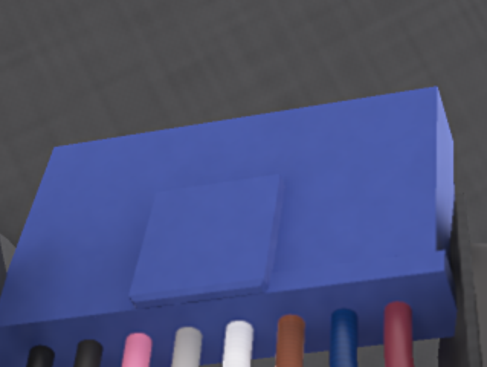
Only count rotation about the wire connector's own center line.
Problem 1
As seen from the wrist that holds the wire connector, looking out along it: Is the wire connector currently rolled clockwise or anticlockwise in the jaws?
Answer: Anticlockwise
